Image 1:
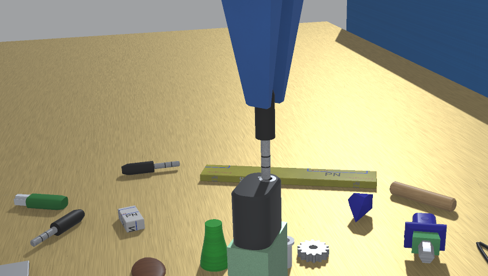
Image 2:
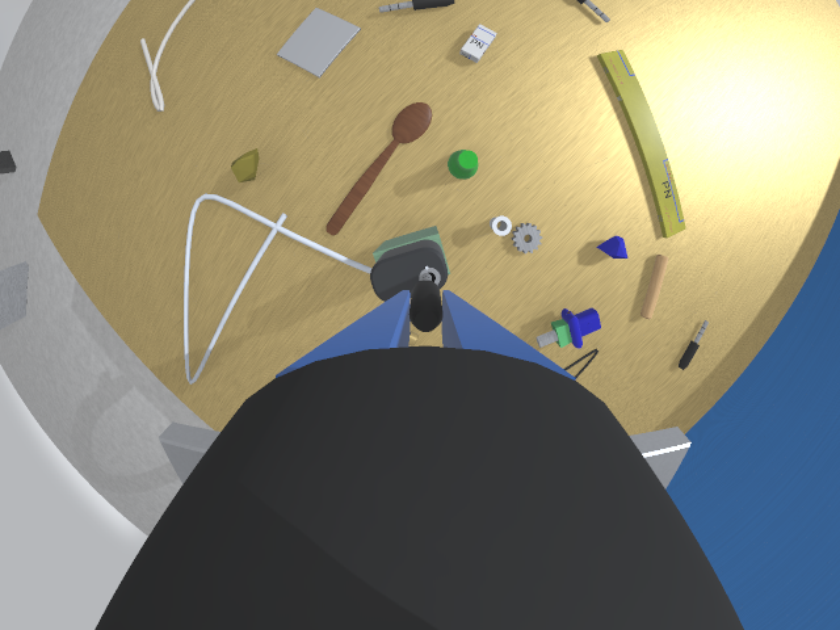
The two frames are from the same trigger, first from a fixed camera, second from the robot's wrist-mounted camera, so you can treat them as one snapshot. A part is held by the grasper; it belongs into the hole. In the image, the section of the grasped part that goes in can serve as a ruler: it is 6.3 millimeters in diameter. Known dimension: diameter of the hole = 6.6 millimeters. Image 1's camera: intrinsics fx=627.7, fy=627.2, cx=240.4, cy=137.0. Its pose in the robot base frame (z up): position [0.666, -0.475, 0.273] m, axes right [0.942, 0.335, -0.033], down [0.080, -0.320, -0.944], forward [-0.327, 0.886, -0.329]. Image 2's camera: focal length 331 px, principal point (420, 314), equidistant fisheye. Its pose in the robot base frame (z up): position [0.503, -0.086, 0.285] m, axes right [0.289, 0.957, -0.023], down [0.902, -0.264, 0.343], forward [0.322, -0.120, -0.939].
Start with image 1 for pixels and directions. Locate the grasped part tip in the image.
(266, 178)
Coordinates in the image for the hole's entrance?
(267, 178)
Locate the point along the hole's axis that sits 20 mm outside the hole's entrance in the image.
(267, 151)
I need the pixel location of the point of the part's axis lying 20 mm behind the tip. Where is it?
(265, 151)
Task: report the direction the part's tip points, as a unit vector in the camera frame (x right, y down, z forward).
[0.03, 0.94, 0.33]
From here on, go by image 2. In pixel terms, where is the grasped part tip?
(426, 278)
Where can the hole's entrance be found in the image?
(429, 278)
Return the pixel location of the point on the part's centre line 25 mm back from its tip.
(426, 290)
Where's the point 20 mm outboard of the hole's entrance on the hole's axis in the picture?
(430, 287)
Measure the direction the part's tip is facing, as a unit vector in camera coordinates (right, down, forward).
[0.02, -0.35, 0.94]
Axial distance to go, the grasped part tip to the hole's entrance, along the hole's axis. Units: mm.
1 mm
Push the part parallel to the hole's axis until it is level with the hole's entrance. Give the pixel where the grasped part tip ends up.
(426, 278)
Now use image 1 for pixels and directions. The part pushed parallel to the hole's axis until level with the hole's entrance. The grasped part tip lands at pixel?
(266, 179)
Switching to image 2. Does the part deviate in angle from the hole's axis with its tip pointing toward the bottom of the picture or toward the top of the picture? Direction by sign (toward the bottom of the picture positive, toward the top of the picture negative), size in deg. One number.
-0.2
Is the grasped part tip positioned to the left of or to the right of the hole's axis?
Left
